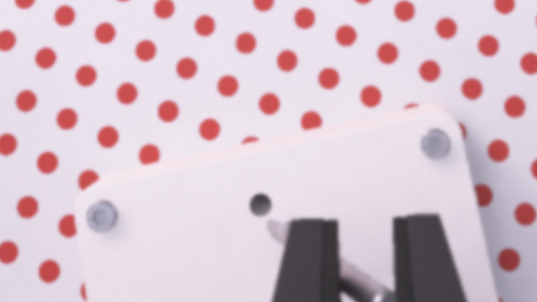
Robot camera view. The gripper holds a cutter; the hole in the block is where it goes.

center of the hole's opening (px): (260, 205)
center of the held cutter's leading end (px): (275, 225)
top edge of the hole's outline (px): (260, 192)
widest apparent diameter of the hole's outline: 24 px
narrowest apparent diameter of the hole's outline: 23 px
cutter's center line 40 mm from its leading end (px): (355, 283)
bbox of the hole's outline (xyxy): [249, 192, 271, 217]
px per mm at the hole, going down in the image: 5.5
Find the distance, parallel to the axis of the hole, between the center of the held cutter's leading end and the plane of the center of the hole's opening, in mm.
Can't tell exactly from nearly end-on: probably 0 to 19 mm. A look from the side would settle it.
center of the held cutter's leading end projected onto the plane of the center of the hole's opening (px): (281, 210)
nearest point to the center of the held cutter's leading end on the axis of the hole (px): (252, 219)
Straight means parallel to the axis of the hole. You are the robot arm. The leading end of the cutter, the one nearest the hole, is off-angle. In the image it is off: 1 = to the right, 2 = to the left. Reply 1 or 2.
2
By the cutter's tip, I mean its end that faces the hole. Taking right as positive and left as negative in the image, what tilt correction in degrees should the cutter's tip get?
22°
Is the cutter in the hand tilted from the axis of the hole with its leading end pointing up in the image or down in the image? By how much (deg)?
down, 1°
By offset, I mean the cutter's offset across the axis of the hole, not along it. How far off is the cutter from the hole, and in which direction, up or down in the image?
1 mm down
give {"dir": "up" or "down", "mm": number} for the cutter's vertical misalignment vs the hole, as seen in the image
{"dir": "down", "mm": 1}
